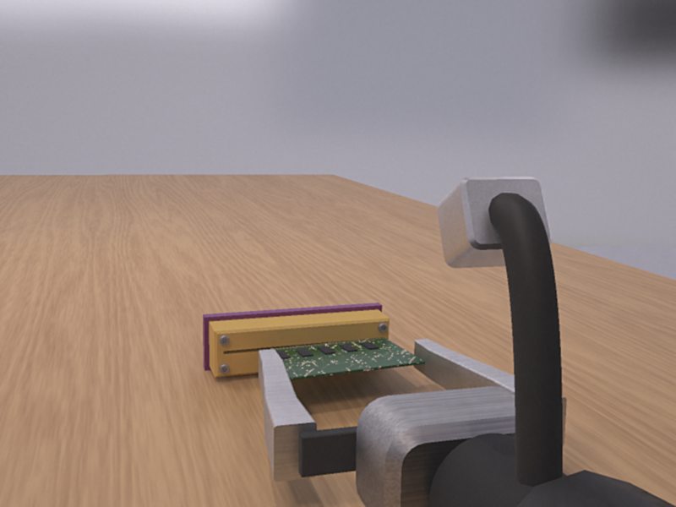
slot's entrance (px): (289, 347)
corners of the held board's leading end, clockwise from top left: (263, 349), (380, 337), (380, 339), (263, 351)
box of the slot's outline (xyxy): [225, 340, 350, 354]
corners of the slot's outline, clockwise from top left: (225, 350), (350, 340), (350, 343), (225, 354)
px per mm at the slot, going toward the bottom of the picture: 1.5
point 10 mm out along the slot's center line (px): (294, 352)
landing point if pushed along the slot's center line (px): (322, 342)
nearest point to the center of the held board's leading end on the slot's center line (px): (291, 348)
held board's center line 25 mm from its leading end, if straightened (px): (337, 357)
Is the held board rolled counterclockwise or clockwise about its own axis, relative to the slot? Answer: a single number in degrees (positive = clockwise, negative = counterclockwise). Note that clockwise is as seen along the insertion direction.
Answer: 0
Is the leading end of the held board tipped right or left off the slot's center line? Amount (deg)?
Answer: 3 degrees left
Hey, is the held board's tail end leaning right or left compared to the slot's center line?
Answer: right
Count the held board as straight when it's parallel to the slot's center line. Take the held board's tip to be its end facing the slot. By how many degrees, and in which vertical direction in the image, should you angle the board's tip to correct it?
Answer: 3° up
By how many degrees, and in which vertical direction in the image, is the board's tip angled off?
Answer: 3° down
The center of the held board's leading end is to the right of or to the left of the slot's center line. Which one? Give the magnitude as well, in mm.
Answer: 20.9 mm right
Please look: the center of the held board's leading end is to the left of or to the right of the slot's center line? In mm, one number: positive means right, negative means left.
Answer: 20.9
